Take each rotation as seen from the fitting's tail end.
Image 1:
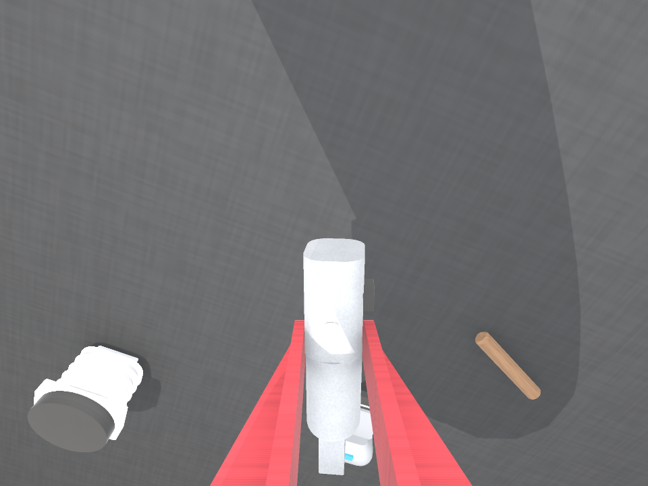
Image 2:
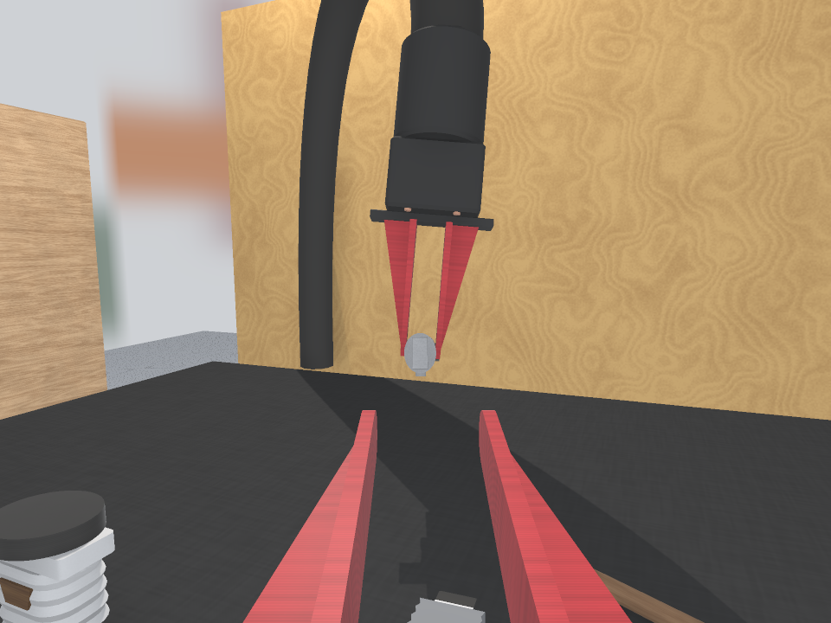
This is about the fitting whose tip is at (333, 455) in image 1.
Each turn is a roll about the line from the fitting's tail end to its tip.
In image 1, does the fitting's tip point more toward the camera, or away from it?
away
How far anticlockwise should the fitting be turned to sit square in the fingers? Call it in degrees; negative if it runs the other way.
5
